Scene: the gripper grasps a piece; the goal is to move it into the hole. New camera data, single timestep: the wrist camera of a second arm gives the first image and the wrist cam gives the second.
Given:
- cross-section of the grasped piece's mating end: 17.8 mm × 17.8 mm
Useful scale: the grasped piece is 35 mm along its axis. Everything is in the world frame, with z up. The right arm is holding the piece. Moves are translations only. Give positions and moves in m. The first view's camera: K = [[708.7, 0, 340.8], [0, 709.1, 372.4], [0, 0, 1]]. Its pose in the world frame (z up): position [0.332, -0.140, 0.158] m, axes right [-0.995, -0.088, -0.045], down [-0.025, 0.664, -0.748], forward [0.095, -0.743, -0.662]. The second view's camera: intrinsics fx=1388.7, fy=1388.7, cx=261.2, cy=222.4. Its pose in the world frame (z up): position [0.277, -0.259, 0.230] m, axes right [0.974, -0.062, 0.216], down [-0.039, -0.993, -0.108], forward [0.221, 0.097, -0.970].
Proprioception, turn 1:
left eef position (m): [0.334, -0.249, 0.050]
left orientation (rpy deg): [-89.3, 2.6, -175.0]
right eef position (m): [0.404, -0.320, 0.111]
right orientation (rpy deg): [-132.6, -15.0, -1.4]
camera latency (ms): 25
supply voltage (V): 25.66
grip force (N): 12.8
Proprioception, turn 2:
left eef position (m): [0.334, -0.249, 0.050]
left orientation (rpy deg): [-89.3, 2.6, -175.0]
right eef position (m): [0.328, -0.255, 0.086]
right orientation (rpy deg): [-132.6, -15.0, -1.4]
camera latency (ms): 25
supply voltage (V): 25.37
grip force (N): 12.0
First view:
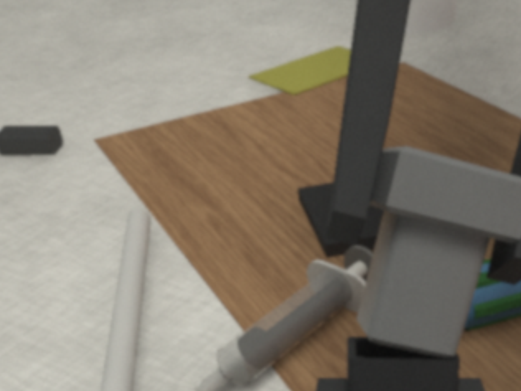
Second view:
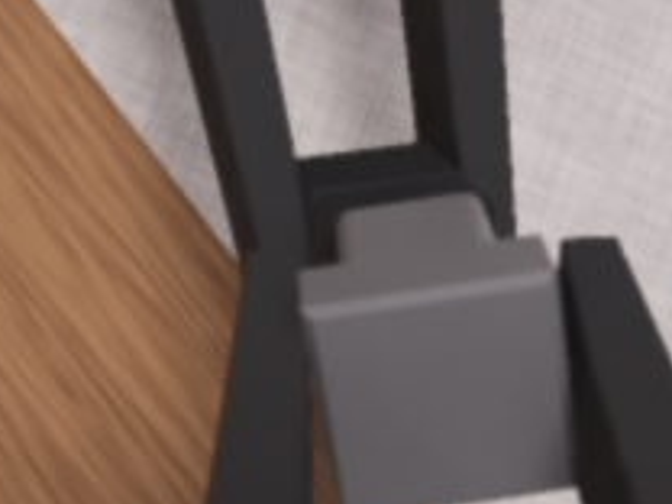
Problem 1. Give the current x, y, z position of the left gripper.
[0.334, -0.249, 0.050]
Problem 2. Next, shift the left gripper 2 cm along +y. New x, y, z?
[0.334, -0.229, 0.050]
